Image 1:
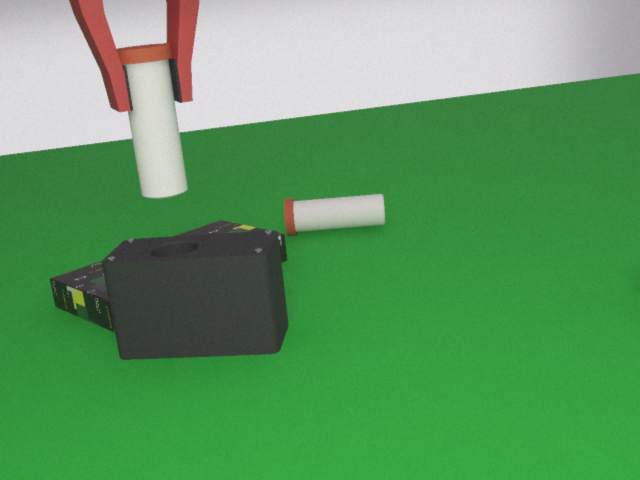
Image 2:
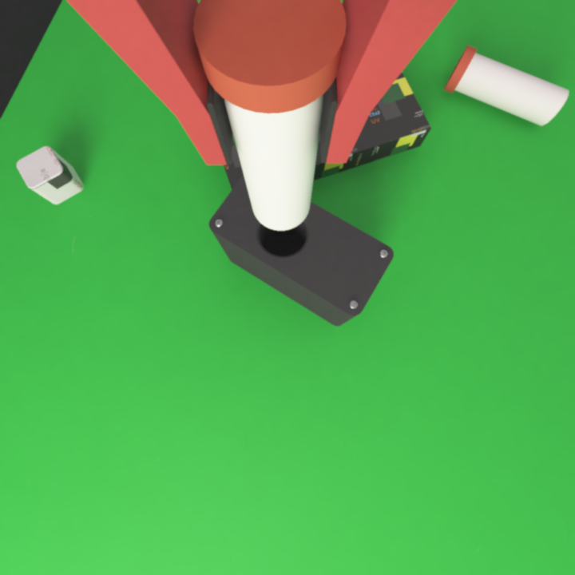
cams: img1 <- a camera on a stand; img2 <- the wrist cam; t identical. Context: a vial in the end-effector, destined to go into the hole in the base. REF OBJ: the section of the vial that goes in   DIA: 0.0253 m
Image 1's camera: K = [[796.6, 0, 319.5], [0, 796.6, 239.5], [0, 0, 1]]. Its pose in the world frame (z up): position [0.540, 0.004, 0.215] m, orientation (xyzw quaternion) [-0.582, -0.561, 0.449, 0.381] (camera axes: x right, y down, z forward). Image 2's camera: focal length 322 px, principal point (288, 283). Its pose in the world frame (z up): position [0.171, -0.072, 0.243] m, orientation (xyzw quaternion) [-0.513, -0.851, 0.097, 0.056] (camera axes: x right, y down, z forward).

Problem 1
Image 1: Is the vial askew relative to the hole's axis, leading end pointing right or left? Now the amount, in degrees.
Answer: 0 degrees

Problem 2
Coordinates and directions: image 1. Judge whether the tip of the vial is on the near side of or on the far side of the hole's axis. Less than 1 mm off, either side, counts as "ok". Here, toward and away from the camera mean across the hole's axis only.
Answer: ok

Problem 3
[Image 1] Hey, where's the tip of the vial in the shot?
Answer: (165, 192)

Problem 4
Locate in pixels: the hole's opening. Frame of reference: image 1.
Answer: (174, 248)

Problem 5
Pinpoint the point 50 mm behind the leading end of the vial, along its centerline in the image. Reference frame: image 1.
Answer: (150, 102)

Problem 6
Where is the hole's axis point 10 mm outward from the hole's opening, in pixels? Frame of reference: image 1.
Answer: (171, 231)

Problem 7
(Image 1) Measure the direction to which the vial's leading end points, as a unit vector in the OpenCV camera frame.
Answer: [0.09, 0.95, 0.31]

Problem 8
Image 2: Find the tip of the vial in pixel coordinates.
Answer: (281, 204)

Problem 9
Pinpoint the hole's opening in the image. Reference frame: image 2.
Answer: (282, 232)

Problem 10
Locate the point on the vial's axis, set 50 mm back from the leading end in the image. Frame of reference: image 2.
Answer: (276, 125)

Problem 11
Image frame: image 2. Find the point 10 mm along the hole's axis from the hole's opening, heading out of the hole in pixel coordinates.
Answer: (282, 224)

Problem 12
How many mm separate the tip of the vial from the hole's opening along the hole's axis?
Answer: 33 mm

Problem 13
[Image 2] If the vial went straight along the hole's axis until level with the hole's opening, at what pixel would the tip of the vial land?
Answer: (282, 232)

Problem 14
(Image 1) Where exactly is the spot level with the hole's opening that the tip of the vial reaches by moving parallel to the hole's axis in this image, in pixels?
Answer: (174, 248)
